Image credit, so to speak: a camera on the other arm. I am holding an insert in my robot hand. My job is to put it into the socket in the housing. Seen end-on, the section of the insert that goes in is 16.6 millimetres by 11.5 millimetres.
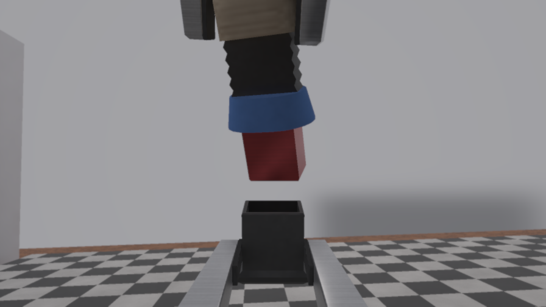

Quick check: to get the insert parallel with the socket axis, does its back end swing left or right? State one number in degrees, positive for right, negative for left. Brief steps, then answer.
Tip at (278, 174)
50 mm back along its center line: (257, 13)
If it were straight, that would be at (279, 16)
The difference has a component of 21.2 px left
At about 3.37 px/mm, that's 21.2 / 3.37 = 6.3 mm
Its back end leans asin(6.3 / 50) = 7° that way, so its tip points right
=> 7

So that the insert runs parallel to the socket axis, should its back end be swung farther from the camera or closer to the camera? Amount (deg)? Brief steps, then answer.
If it were straight, the insert would be seen about 77° from end-on
It's seen about 67° from end-on
Its back end leans 77 - 67 = 10° closer to the camera, so its tip points farther from the camera
=> Farther, 10°

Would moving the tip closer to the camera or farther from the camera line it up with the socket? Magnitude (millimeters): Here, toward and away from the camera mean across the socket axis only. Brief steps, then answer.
Tip at (278, 174), socket at (273, 206)
Gap along the axis ≈ 10.9 mm
Pushed straight in, it lands at (278, 205)
Its miss has a component of 0.8 px farther from the camera
Scale that way ≈ 0.92 px/mm
Offset = 0.8 / 0.92 = 0.9 mm
=> Closer, 0.9 mm

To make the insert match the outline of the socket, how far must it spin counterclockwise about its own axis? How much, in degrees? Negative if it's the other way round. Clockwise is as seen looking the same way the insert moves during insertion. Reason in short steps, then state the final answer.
Across its tip, its midline runs from (256, 174) to (301, 174)
Matched to the socket, that would run from (255, 177) to (302, 171)
So it's rolled about 16° clockwise
=> 16

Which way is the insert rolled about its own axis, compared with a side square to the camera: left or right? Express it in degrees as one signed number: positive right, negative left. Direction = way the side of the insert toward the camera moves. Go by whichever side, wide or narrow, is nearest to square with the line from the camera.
-18

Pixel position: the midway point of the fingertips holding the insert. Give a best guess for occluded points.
(252, 42)

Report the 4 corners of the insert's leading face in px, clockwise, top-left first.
(260, 168), (305, 167), (298, 181), (251, 181)

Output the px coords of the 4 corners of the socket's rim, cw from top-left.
(248, 201), (297, 201), (299, 212), (246, 212)

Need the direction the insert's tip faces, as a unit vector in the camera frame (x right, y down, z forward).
[0.13, 0.93, 0.34]
